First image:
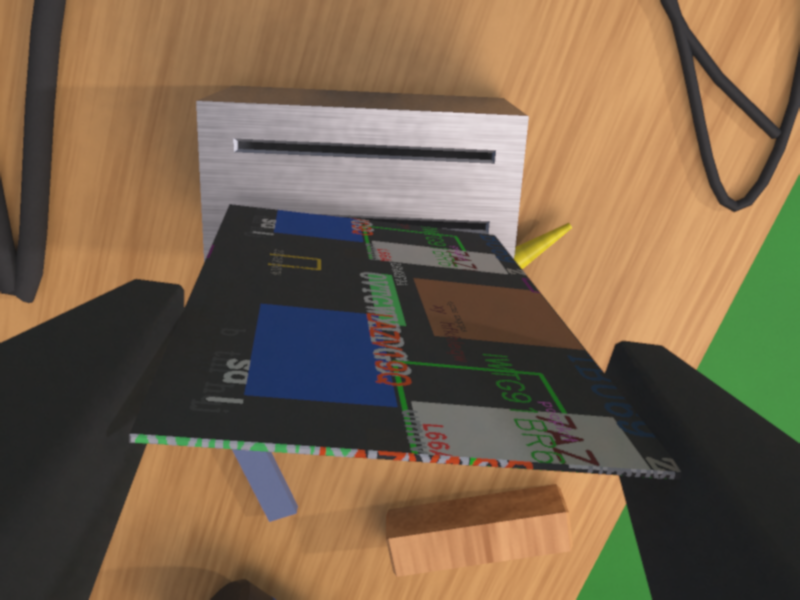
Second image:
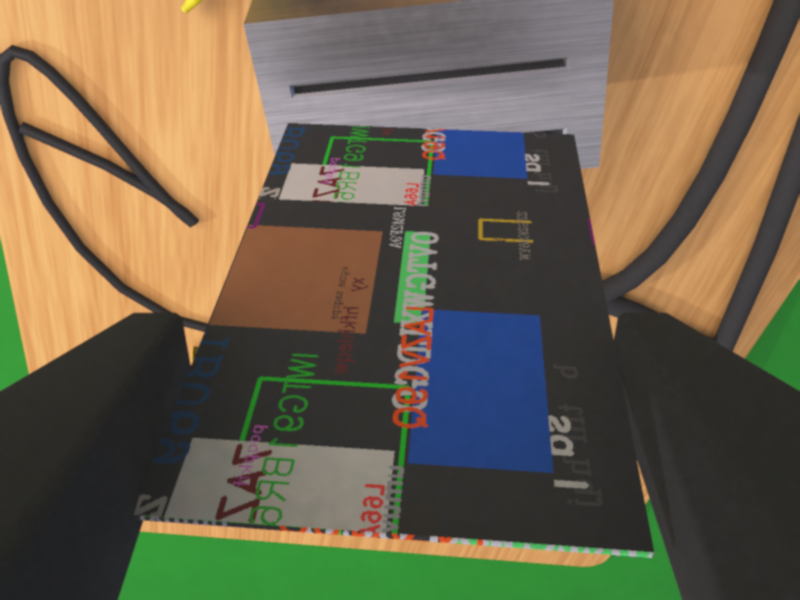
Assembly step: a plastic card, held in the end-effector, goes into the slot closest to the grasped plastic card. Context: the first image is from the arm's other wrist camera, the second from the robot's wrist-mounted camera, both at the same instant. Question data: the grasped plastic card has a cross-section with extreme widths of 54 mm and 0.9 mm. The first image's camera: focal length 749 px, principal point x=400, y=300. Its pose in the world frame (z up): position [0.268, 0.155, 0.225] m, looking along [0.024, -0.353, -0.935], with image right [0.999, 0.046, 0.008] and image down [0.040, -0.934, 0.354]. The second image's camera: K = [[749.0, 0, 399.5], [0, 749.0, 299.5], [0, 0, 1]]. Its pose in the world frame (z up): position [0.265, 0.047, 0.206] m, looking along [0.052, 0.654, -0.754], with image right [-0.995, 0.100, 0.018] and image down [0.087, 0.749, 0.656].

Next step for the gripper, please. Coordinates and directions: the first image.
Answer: Tilt the plastic card's rear end 6 degrees to the left, pivoting on its tip. Roll it 6 degrees anticlockwise, as seen from its rear end. Move the plastic card 1.0 mm to the left and 3.8 mm toward the bottom of the picture. Then push it straight in.
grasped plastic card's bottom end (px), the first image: x=365, y=221
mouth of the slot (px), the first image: x=363, y=222
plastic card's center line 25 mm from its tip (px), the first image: x=374, y=260
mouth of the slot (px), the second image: x=429, y=78
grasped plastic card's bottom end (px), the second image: x=429, y=130
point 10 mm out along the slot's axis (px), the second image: x=431, y=100
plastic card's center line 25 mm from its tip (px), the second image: x=421, y=204
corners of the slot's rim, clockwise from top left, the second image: x=296, y=87, x=563, y=60, x=563, y=68, x=297, y=95
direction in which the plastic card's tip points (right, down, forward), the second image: [0.08, -0.66, 0.75]
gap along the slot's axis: 14.1 mm
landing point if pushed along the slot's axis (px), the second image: x=426, y=96
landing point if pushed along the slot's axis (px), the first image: x=367, y=205
